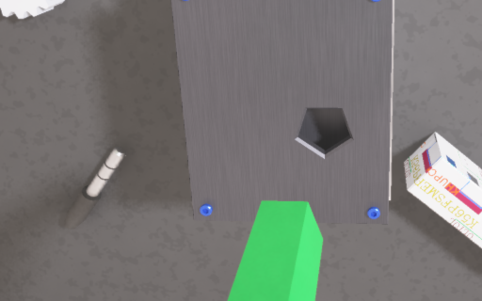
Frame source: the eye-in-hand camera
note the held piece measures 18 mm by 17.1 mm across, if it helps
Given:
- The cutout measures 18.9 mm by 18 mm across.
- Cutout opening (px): x=323, y=131
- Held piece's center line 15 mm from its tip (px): x=274, y=275
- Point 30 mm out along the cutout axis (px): x=314, y=181
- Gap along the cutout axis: 54.0 mm
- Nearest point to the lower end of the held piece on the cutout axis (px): x=303, y=238
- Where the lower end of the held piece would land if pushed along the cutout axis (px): x=311, y=123
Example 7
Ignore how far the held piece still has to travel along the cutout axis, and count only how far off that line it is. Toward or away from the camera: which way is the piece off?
Toward the camera
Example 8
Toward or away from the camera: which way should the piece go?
Away from the camera
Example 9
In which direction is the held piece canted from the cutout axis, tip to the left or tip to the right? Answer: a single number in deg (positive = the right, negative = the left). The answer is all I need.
0
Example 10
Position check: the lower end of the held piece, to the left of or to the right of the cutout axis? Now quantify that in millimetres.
Left, 4.8 mm
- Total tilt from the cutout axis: 0 degrees
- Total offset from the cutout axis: 5.1 mm
